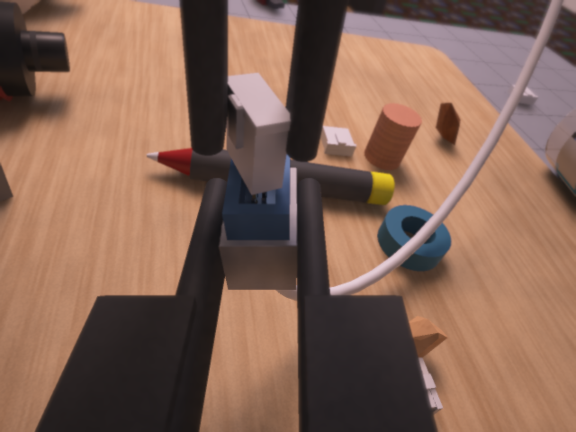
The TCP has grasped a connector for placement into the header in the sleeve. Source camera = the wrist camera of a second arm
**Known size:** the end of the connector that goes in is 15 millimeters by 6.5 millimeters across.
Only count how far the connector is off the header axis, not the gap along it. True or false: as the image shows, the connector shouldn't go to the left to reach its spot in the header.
True
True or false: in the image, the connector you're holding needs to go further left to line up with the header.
False
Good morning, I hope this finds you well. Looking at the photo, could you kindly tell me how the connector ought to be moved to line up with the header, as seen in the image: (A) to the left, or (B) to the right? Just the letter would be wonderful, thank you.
B
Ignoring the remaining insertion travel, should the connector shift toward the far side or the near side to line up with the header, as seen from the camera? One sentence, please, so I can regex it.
It should shift toward the near side.
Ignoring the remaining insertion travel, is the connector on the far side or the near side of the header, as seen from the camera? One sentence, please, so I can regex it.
It is on the far side.
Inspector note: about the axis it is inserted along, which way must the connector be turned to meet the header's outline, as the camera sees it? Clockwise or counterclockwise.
clockwise
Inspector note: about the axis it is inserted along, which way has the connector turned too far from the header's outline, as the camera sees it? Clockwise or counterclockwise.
counterclockwise
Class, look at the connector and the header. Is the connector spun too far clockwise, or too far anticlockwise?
anticlockwise
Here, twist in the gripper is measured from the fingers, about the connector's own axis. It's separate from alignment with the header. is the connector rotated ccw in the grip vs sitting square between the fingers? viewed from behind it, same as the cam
yes
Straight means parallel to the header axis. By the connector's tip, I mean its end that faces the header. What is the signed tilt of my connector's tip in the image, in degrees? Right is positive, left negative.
-7°
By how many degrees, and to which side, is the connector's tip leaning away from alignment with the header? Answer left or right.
7 degrees, left
